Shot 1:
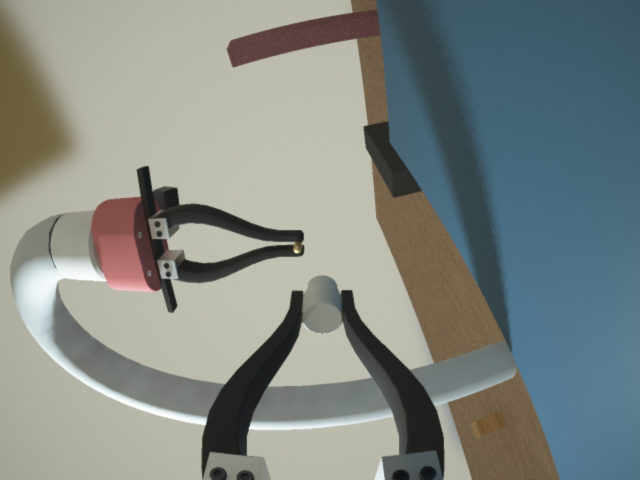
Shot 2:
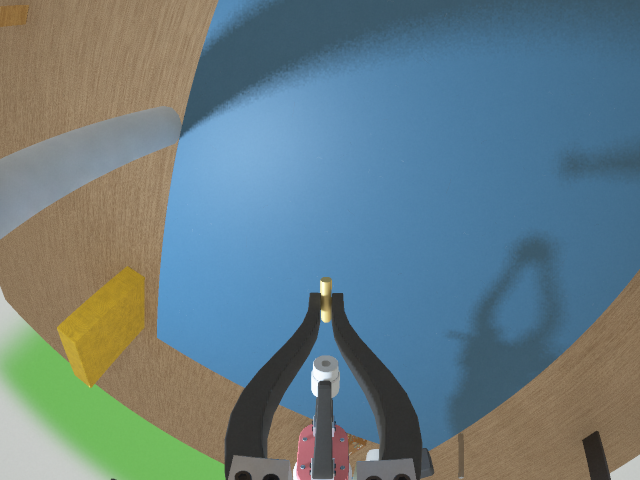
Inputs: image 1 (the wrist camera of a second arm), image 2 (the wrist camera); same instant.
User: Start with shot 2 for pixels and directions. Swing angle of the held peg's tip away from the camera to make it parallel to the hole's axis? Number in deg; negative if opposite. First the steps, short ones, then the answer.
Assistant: If it were straight, the held peg would be seen about 52° from end-on
It's seen about 51° from end-on
Its back end leans 52 - 51 = 1° closer to the camera, so its tip points farther from the camera
Final answer: -1

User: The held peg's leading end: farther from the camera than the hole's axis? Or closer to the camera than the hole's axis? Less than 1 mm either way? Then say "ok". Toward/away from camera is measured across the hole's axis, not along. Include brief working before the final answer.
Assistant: Shot 2: tip at (326, 321), hole at (325, 363)
Shot 1: tip at (297, 250), hole at (322, 288)
Let g be the gap along the axis, d the offset away from shot 2's camera, and s the offset to the right in shot 2
s ≈ -0.2 mm
In shot 2 it looks 24.3 mm out along the axis: 0.71 g + 0.71 d = 24.3
In shot 1 it looks -17.7 mm across the axis (right is positive): 1.0 d = -17.7
Solving: g = 51.9 mm, d = -17.7 mm
Final answer: closer
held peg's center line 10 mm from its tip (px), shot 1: (298, 245)
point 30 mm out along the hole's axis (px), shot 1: (321, 264)
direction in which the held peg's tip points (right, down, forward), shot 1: [0.00, 0.39, -0.92]
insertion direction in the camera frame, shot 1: [-0.01, 0.40, -0.91]
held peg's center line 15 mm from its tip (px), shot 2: (326, 300)
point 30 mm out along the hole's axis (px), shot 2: (326, 331)
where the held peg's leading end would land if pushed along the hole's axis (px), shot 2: (325, 381)
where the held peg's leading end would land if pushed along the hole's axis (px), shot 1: (291, 289)
